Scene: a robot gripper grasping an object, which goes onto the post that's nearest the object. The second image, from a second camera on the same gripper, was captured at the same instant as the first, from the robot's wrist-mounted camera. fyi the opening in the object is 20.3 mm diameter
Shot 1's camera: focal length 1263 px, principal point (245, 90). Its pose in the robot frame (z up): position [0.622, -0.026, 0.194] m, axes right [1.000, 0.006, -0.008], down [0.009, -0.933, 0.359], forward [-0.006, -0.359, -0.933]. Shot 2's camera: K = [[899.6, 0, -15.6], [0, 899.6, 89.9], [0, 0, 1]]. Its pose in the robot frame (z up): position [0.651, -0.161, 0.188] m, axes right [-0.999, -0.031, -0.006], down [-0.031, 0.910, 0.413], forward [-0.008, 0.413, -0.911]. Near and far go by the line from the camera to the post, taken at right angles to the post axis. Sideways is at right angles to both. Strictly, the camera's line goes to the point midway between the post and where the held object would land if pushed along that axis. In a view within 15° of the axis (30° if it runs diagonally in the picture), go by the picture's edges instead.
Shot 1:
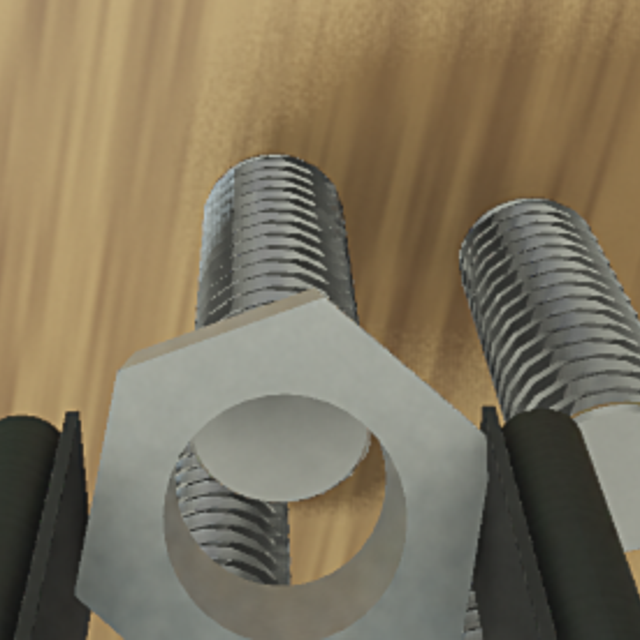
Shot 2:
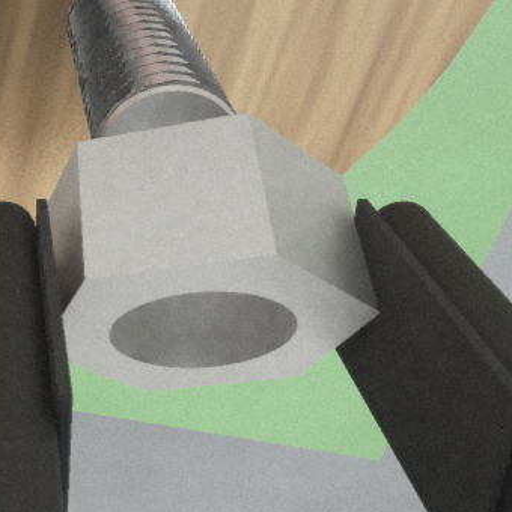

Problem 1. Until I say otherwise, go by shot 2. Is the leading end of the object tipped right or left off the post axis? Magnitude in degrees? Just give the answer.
right, 11°
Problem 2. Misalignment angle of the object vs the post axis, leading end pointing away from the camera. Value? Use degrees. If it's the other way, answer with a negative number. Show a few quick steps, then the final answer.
If it were straight, the object would be seen about 33° from end-on
It's seen about 59° from end-on
Its rear end leans 59 - 33 = 26° farther from the camera, so its leading end points closer to the camera
=> -26
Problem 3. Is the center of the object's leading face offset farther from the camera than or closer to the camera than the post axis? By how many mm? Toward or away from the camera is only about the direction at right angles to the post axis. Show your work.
Shot 2: leading end at (183, 200), post at (170, 153)
Shot 1: leading end at (280, 477), post at (279, 430)
Let g be the gap along the axis, d the offset away from shot 2's camera, and s the offset to the right in shot 2
s ≈ -0.5 mm
In shot 2 it looks 5.8 mm out along the axis: 0.51 g + 0.86 d = 5.8
In shot 1 it looks 4.4 mm out along the axis: 0.59 g - 0.75 d + 0.3 s = 4.4
Solving: g = 9.3 mm, d = 1.2 mm
=> farther, 1.2 mm
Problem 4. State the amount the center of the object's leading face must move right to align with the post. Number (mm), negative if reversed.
0.5
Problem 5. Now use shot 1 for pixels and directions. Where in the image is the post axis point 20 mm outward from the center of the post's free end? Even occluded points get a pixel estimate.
(283, 567)
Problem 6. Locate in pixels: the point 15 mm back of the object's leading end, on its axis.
(284, 512)
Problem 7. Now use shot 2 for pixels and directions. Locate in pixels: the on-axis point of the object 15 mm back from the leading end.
(199, 315)
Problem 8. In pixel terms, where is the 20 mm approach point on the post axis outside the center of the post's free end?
(203, 240)
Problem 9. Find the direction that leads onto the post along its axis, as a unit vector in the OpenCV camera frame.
[0.01, -0.41, 0.91]
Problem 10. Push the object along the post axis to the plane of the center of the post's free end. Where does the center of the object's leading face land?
(169, 162)
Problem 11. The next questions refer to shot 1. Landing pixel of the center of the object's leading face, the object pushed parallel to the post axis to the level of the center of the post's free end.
(279, 419)
